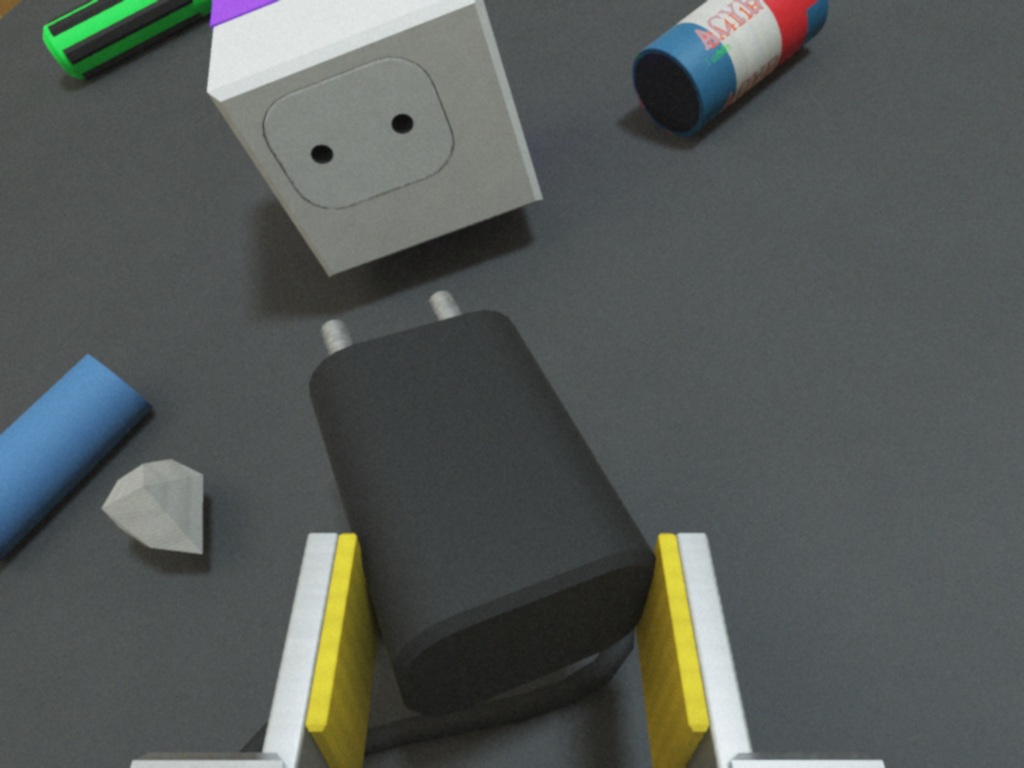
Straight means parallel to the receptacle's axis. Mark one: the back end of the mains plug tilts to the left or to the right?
right
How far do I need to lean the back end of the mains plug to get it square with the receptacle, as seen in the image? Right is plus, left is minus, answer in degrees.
-10.5°
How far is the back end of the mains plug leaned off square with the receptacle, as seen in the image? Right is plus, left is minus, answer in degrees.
10.5°
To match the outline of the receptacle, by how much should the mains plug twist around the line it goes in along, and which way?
Anticlockwise, 16.1°.
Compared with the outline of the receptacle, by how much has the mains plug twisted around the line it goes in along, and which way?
Clockwise, 16.1°.
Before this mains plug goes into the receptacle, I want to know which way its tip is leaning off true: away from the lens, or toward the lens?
Away from the lens
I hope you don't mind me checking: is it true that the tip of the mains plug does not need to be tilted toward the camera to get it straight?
No
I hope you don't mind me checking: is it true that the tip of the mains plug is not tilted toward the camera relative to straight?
Yes
